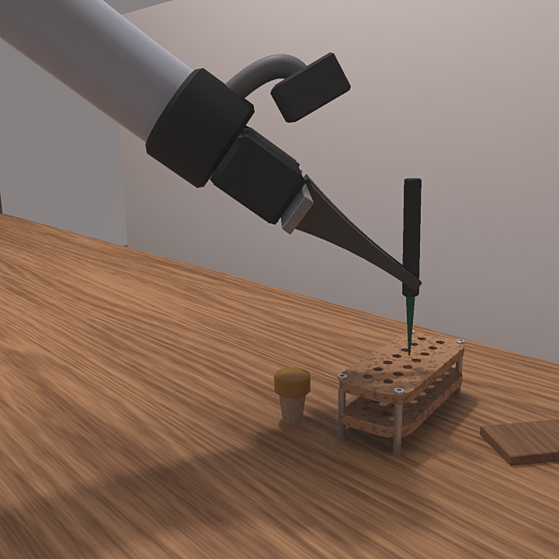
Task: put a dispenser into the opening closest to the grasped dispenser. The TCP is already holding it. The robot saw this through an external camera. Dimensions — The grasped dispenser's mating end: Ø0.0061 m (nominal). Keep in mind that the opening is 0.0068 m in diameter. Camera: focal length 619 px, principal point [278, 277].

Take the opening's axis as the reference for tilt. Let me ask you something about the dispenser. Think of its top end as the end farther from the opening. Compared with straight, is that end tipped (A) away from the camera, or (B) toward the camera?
A
